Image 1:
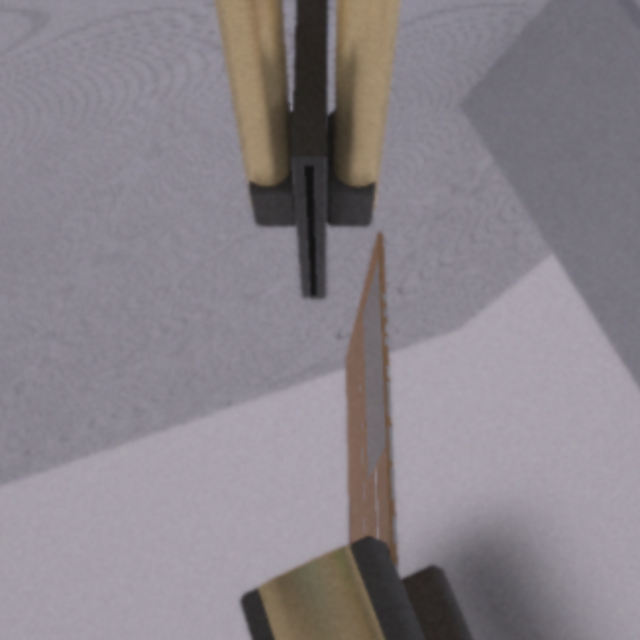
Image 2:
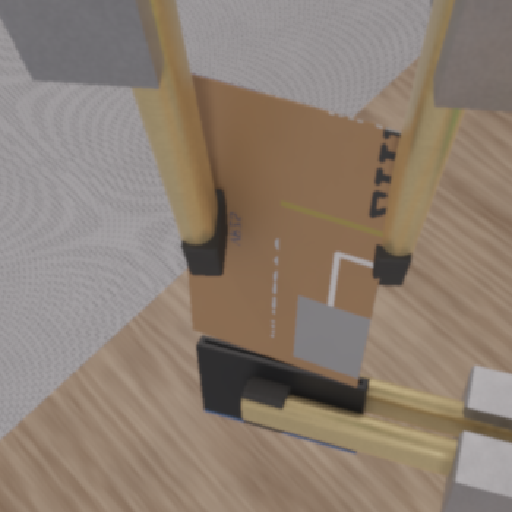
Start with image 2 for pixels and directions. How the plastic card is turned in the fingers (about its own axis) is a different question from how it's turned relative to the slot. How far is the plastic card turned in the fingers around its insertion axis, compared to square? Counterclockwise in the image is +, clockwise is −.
-19°
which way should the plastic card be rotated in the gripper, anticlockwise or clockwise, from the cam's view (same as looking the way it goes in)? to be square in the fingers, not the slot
anticlockwise
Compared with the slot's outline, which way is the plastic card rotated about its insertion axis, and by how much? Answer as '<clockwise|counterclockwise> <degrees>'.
clockwise 4
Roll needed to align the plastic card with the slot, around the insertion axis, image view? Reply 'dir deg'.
ccw 4
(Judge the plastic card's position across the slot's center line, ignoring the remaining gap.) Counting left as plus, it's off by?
3 mm
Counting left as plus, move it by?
-3 mm
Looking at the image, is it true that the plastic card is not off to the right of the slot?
Yes
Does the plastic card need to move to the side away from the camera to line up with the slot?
Yes
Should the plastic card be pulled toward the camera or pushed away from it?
pushed
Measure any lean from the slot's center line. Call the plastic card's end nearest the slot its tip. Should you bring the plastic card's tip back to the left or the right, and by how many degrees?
The right, 2°
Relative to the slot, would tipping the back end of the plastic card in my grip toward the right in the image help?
No
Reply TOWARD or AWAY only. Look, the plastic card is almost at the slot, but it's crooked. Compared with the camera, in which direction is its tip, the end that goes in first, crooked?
AWAY
